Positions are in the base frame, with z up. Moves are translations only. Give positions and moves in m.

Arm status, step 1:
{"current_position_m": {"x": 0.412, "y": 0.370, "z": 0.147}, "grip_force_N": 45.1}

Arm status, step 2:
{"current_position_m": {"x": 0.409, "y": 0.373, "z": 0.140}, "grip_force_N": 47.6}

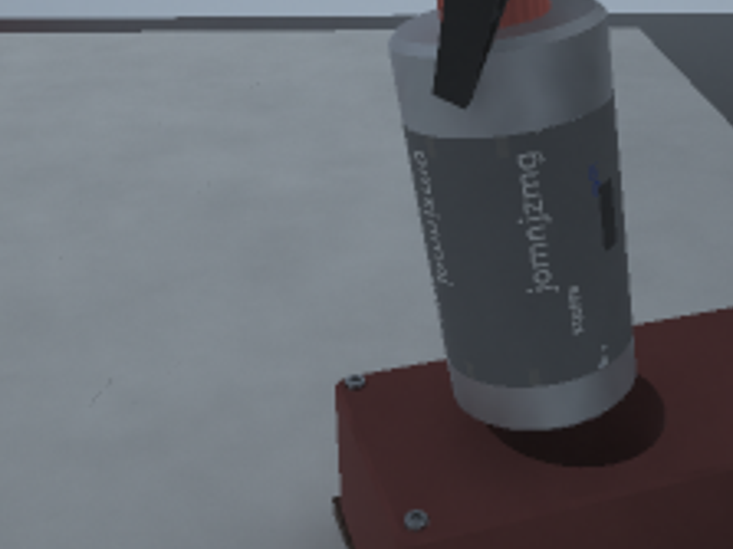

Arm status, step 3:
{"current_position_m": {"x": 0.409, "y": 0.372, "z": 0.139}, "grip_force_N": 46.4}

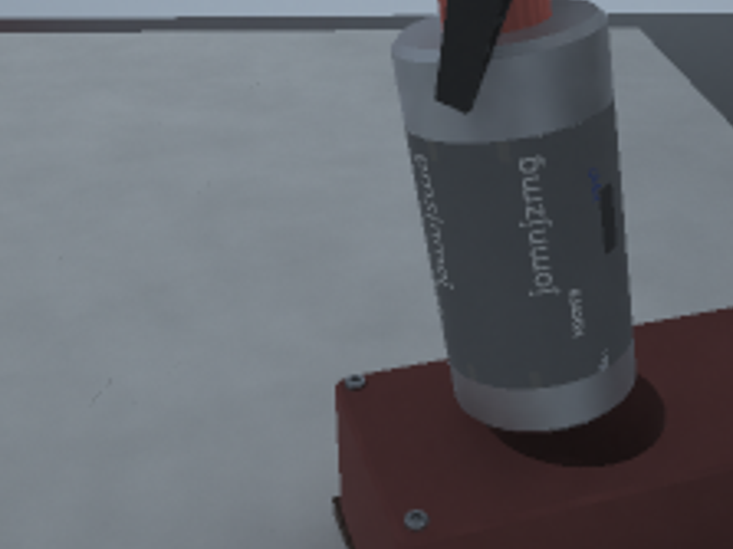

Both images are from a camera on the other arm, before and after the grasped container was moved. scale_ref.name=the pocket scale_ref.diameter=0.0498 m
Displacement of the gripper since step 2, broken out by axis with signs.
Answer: {"x": 0.000, "y": -0.001, "z": -0.001}
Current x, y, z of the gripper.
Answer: {"x": 0.409, "y": 0.372, "z": 0.139}
